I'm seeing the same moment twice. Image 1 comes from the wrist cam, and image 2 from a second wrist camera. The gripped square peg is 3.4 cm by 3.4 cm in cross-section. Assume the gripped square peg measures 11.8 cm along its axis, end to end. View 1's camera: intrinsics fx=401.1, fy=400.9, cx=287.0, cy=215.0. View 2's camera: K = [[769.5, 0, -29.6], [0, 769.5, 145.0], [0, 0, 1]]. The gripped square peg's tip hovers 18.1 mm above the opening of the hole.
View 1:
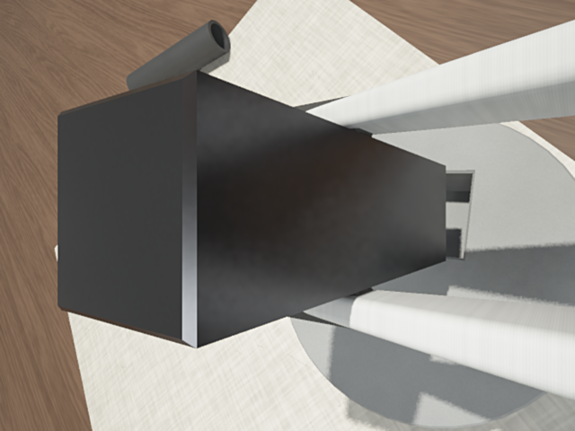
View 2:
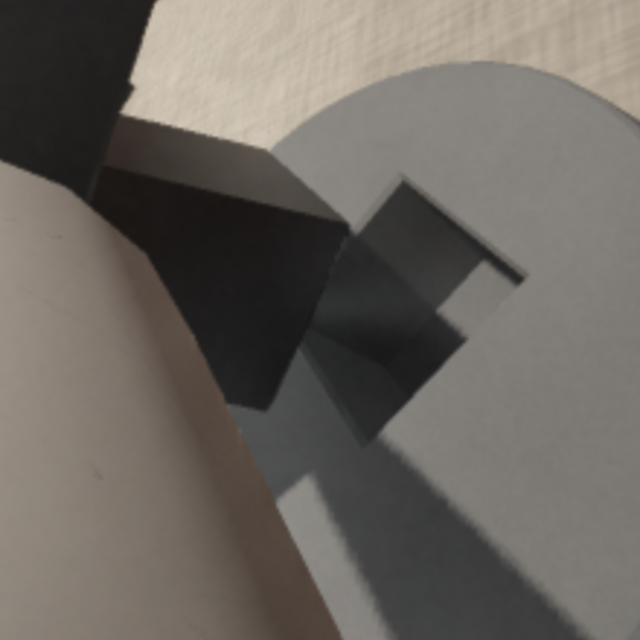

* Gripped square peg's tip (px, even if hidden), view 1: [400, 213]
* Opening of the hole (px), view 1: [422, 212]
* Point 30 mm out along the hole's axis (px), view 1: [399, 190]
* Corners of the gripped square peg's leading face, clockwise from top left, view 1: [362, 174], [443, 169], [443, 257], [362, 252]
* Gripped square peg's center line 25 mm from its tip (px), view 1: [374, 213]
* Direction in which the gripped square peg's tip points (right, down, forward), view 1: [0.58, 0.00, 0.81]
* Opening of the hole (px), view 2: [382, 299]
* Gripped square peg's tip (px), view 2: [272, 271]
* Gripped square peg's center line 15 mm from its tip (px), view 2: [191, 252]
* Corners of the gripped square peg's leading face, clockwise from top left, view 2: [272, 158], [351, 229], [273, 402], [214, 302]
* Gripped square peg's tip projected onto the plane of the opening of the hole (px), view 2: [354, 314]
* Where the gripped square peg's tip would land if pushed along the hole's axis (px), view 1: [414, 224]

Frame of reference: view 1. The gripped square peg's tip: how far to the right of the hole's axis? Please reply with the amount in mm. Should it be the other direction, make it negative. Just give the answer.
-3.8

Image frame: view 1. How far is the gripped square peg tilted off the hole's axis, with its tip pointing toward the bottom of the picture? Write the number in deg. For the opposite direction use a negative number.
-14.3

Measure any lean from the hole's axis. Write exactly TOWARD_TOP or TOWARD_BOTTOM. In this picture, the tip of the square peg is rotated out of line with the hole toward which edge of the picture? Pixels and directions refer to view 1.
TOWARD_TOP

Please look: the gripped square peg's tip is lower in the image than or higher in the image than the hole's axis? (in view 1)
Lower

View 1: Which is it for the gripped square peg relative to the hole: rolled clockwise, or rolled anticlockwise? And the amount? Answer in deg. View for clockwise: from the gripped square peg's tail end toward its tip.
3.1° anticlockwise

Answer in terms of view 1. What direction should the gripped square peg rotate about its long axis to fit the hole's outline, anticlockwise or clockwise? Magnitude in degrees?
3.1° clockwise

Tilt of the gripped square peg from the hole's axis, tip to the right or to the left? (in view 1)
Right

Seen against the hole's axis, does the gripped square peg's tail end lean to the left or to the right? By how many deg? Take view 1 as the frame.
3.4° left

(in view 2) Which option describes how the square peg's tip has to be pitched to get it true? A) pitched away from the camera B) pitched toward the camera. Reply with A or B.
A

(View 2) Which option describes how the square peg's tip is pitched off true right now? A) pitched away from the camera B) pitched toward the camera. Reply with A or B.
B
